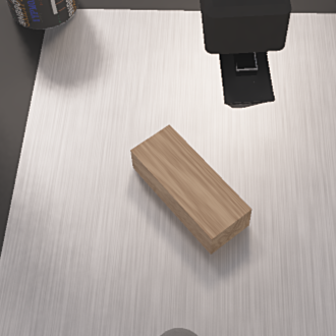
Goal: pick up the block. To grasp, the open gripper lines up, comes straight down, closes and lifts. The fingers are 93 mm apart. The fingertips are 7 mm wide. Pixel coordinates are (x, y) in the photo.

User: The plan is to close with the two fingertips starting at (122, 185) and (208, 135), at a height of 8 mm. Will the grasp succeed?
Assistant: Yes.
